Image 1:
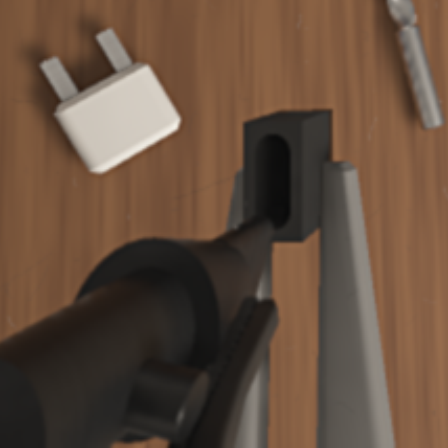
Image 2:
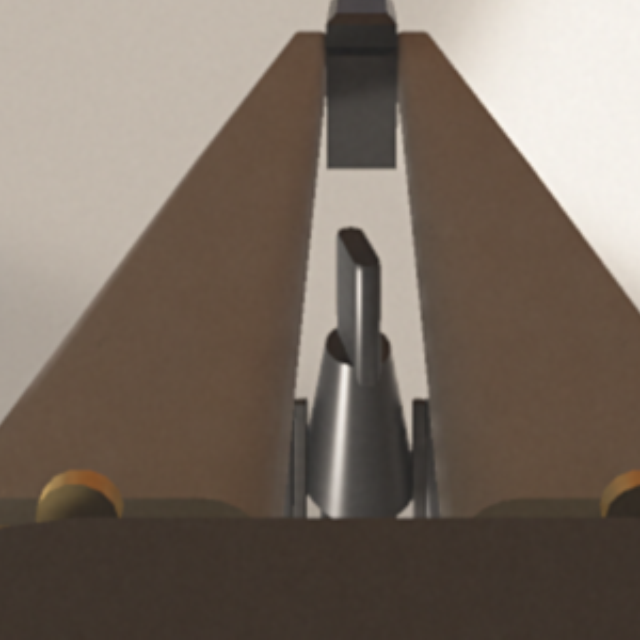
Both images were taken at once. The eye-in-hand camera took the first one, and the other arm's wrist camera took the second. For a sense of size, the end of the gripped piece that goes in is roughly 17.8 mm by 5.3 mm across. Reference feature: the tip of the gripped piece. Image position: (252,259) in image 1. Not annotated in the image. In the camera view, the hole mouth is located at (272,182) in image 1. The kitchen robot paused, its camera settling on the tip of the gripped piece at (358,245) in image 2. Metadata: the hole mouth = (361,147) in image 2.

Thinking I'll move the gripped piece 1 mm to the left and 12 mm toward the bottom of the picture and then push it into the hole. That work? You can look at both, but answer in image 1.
Not yet. That move goes the wrong way. Turn the gripped piece 14.3 degrees anticlockwise, as seen from its tail end. Shift the gripped piece 1 mm to the left and 12 mm toward the top of the picture. Then guide it straight in.

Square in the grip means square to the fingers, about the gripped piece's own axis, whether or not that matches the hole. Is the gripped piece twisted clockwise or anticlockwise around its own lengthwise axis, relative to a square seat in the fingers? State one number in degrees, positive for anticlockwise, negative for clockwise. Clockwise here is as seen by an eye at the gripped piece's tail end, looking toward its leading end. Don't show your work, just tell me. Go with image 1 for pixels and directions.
-14.3
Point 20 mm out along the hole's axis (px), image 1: (239,201)
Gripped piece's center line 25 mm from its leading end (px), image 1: (202,295)
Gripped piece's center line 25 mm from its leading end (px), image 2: (358,369)
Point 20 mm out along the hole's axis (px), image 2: (361,245)
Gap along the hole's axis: 15 mm
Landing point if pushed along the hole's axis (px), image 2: (358,168)
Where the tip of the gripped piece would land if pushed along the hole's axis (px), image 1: (275,240)
